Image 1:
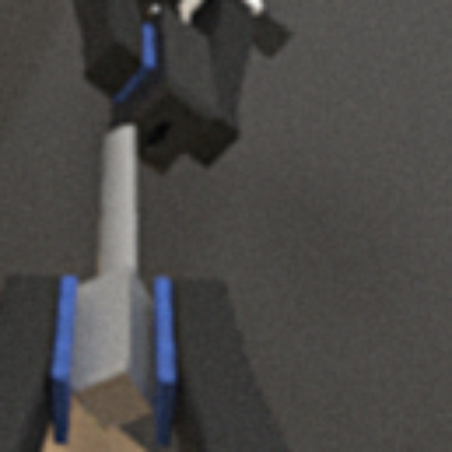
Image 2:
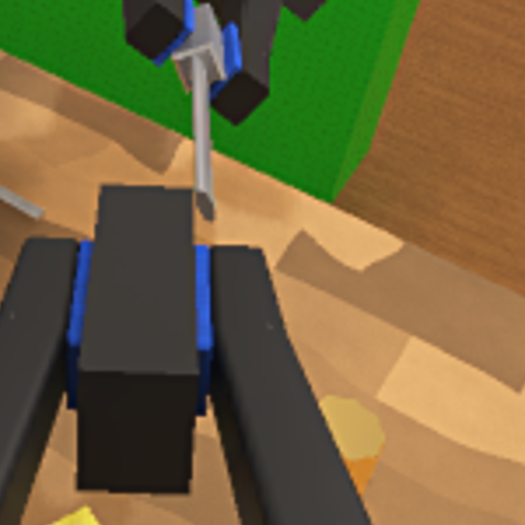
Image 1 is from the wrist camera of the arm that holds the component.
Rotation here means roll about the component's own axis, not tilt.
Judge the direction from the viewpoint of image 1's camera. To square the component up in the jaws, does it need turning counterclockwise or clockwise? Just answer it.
Clockwise
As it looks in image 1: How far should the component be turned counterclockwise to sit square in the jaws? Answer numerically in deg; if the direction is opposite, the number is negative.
-29
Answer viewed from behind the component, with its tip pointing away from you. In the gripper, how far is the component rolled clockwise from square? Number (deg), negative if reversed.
-29
